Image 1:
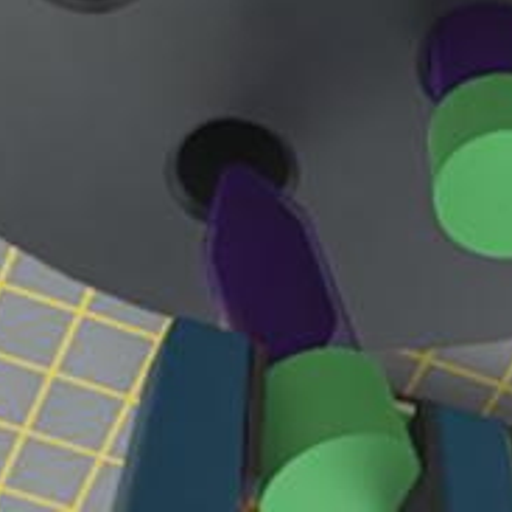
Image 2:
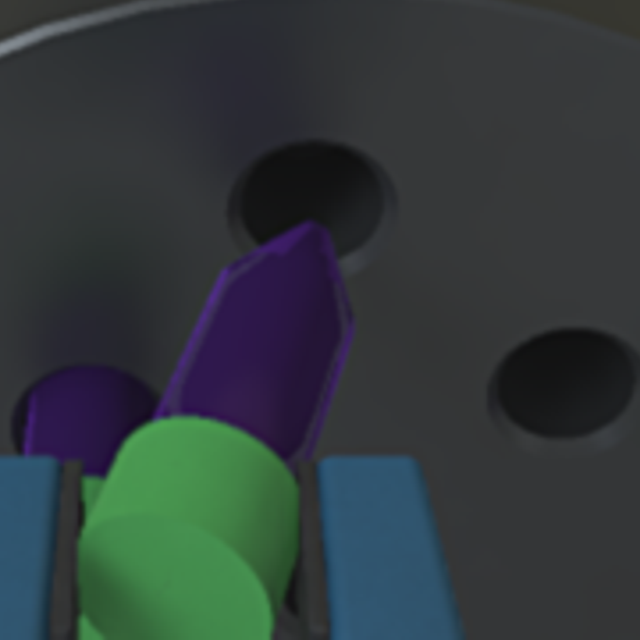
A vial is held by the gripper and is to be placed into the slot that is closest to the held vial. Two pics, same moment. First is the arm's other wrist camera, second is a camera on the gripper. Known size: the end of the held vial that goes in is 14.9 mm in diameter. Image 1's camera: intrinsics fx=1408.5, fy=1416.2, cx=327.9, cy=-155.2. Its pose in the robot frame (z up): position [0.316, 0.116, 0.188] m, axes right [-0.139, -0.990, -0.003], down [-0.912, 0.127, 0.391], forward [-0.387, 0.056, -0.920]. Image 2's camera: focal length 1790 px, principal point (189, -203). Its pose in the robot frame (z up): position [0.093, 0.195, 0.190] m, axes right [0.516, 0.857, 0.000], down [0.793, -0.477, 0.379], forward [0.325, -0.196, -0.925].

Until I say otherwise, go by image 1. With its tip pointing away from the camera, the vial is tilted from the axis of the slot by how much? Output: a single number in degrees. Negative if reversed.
-4
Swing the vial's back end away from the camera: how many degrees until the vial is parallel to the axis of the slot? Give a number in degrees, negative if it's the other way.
-4
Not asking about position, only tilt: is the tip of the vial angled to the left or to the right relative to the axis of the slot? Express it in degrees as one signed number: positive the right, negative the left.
-17
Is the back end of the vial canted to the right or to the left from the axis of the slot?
Right
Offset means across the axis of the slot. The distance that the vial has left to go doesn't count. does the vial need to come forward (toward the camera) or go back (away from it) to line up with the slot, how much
back, 1.6 mm
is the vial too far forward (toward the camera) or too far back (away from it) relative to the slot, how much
too far forward, 1.6 mm
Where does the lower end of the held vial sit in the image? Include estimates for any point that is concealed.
(235, 173)
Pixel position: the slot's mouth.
(231, 173)
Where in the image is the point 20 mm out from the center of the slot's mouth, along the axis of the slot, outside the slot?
(221, 268)
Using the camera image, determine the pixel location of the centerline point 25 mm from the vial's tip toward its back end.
(279, 308)
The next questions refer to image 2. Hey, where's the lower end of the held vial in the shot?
(313, 236)
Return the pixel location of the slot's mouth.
(312, 212)
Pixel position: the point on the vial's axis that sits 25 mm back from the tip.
(253, 388)
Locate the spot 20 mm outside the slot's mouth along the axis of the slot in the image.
(325, 331)
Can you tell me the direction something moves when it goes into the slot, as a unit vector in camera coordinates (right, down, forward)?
[0.00, -0.38, 0.93]
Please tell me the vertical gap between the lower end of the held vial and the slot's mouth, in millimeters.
2.1 mm
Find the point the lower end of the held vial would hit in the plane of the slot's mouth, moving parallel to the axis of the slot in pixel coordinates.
(312, 225)
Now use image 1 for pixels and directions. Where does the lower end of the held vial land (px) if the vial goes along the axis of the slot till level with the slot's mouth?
(235, 164)
